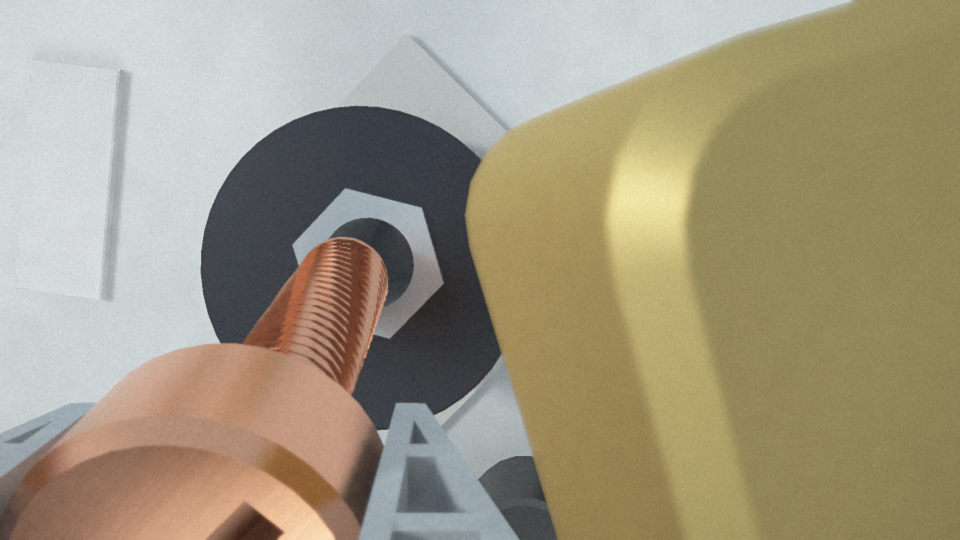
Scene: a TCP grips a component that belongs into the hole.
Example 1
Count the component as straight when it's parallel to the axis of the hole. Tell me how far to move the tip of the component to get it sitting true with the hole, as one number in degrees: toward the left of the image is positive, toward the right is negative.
-3°
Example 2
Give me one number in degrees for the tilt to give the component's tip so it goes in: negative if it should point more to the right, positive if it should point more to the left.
-3°
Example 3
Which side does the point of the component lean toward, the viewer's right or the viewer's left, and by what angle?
The viewer's left, 3°
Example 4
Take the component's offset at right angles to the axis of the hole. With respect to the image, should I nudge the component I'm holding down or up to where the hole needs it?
up
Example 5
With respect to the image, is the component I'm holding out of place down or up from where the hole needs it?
down
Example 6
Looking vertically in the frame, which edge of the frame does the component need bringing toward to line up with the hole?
The top edge
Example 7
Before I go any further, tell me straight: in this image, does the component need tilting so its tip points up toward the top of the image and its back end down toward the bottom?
No
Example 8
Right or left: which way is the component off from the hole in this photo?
It's off to the left.
